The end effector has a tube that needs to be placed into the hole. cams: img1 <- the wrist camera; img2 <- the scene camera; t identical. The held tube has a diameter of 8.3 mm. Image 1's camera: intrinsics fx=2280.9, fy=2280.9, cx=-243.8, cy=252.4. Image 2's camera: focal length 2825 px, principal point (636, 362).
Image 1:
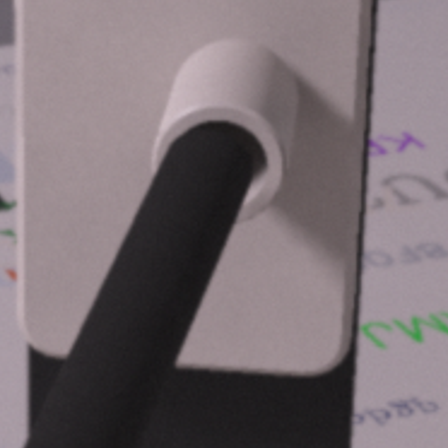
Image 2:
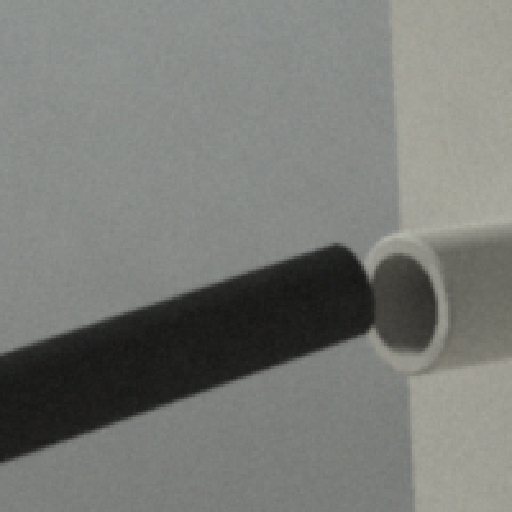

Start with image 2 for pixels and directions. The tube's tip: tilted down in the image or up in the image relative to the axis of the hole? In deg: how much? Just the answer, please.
8.9° up

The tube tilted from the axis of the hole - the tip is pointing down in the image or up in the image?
up

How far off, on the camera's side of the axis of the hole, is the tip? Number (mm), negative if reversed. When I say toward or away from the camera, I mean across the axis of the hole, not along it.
-0.1

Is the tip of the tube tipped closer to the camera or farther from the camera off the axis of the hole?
closer

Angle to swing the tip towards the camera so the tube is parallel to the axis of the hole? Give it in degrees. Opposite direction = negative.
-9.5

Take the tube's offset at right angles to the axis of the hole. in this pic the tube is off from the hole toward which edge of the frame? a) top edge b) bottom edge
a
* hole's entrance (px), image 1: (218, 165)
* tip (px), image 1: (208, 167)
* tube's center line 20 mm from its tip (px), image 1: (154, 287)
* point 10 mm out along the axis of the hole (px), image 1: (208, 205)
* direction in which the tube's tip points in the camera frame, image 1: [0.38, -0.54, 0.75]
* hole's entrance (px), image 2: (403, 305)
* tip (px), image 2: (347, 289)
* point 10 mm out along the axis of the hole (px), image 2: (314, 319)
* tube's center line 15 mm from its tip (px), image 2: (198, 341)
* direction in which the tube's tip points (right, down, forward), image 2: [0.77, -0.30, 0.56]
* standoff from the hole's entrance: 5.8 mm
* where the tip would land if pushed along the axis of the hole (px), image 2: (398, 282)
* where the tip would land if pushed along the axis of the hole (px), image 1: (214, 145)

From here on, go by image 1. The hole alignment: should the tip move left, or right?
right
